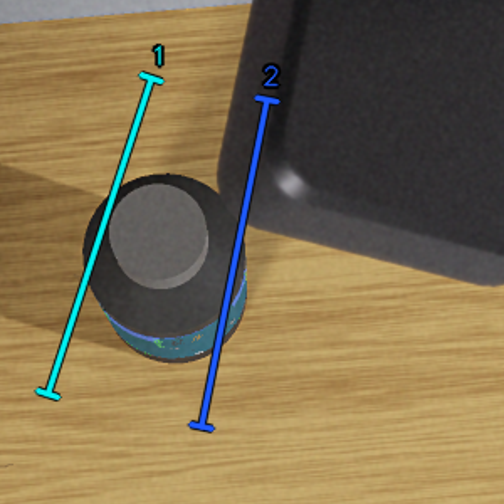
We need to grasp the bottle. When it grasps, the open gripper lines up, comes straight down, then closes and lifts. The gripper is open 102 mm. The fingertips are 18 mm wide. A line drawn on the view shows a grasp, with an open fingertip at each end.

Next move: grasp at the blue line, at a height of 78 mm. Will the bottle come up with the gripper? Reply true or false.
false
